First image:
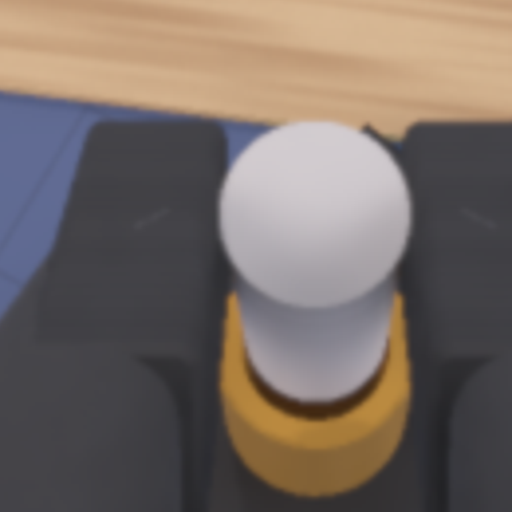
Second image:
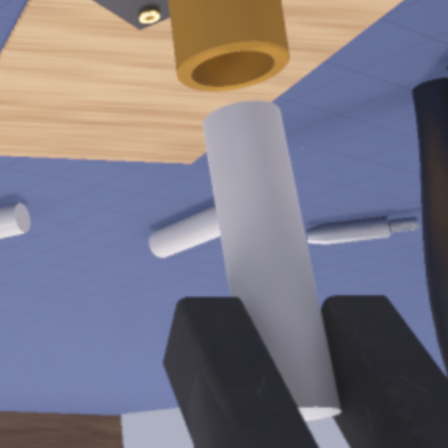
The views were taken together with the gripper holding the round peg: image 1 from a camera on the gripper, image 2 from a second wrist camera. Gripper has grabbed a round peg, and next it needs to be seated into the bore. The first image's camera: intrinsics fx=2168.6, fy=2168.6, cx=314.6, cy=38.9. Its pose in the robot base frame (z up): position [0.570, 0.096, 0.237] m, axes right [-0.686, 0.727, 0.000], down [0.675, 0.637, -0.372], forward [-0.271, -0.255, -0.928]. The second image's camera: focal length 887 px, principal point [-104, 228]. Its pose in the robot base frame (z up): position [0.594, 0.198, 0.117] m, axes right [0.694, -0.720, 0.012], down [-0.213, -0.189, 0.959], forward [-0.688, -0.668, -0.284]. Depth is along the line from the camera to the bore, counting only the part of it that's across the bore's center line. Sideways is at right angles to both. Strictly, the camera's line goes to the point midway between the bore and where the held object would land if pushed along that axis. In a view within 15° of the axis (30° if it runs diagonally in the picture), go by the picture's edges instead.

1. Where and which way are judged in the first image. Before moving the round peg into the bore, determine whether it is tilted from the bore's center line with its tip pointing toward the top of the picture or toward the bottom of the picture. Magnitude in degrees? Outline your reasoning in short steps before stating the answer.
Tip at [315, 329]
30 mm back along its center line: [315, 263]
If it were straight, that would be at [316, 223]
The difference has a component of 39.6 px toward the bottom of the picture
At about 13.72 px/mm, that's 39.6 / 13.72 = 2.9 mm
Its rear end leans asin(2.9 / 30) = 6° that way, so its tip points toward the top of the picture
=> 6° up
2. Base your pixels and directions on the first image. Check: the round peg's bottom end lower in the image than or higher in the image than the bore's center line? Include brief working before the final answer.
Tip at [315, 329], bore at [315, 347]
Gap along the axis ≈ 9.1 mm
Pushed straight in, it lands at [315, 355]
Its miss has a component of 8.1 px toward the bottom of the picture
Scale that way ≈ 11.25 px/mm
Offset = 8.1 / 11.25 = 0.7 mm
=> lower
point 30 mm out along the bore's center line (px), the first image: [315, 250]
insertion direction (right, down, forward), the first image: [0.00, 0.37, 0.93]
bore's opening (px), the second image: [232, 69]
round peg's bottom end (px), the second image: [240, 118]
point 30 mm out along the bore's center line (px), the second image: [255, 245]
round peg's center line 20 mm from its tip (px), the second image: [261, 234]
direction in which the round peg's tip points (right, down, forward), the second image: [-0.01, -0.93, 0.38]
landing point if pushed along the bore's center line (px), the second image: [234, 67]
